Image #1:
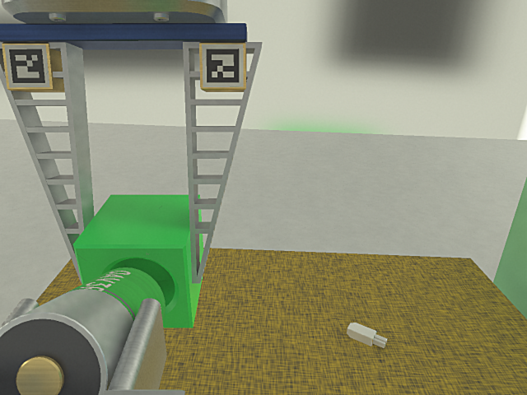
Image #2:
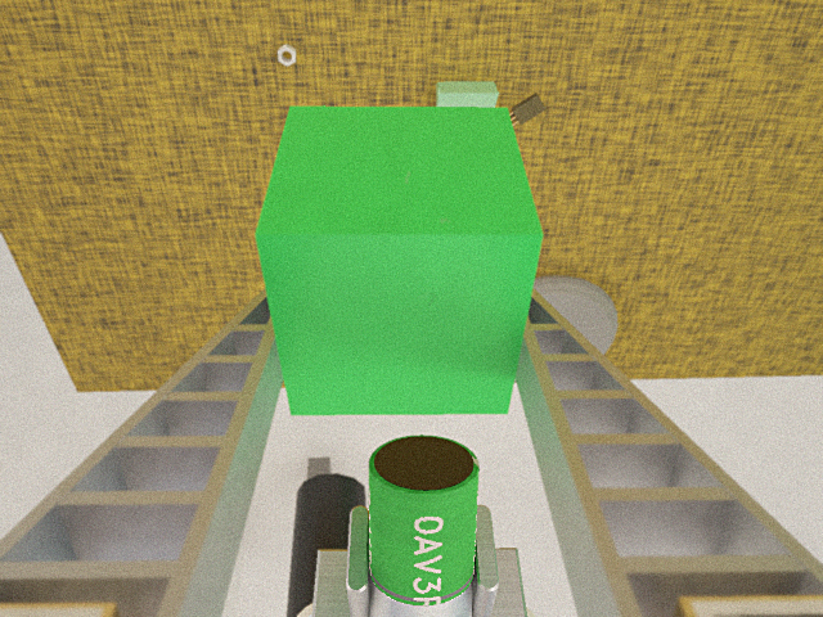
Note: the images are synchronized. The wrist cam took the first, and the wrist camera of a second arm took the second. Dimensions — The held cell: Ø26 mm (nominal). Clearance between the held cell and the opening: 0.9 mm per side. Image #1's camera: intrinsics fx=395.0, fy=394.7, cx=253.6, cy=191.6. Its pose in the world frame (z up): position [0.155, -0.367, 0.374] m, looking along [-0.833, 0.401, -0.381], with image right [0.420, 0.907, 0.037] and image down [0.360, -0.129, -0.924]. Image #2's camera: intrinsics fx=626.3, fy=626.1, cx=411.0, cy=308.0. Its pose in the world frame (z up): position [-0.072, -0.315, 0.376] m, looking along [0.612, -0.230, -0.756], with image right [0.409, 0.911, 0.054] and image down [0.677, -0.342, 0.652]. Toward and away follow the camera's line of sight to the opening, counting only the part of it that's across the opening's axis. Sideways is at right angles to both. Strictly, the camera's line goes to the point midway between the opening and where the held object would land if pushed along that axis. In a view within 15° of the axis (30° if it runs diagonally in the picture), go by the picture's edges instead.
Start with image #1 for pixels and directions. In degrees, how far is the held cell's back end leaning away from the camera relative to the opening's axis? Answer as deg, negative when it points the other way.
-24
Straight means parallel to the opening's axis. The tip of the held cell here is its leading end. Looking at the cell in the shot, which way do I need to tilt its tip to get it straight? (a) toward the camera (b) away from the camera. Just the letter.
a
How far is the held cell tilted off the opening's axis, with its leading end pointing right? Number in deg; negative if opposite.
11
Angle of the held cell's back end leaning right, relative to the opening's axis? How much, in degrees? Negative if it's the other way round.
-11
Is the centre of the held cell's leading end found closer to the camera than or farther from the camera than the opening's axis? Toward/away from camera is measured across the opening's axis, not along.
Closer
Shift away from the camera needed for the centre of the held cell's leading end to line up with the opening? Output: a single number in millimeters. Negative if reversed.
14.3
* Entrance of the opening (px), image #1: (139, 289)
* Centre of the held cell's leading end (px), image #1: (125, 307)
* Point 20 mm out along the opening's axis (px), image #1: (124, 326)
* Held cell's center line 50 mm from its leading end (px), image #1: (41, 378)
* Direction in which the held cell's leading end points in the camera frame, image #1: [0.01, 0.01, 1.00]
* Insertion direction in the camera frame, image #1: [0.00, -0.43, 0.90]
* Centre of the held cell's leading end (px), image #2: (423, 461)
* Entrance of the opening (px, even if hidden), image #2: (406, 342)
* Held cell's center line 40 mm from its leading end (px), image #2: (420, 599)
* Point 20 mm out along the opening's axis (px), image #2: (405, 398)
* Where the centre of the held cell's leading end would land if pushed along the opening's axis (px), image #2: (427, 391)
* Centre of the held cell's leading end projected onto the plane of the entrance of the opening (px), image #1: (145, 261)
